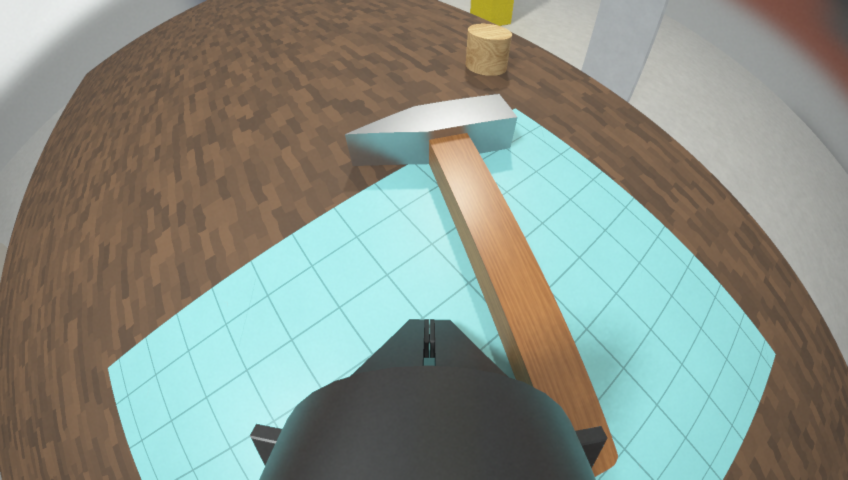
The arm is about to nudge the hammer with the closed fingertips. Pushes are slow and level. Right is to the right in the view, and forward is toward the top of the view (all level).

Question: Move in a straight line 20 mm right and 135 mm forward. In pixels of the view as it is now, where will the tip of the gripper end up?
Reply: (455, 132)

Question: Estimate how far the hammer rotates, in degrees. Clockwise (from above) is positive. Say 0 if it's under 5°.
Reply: -31
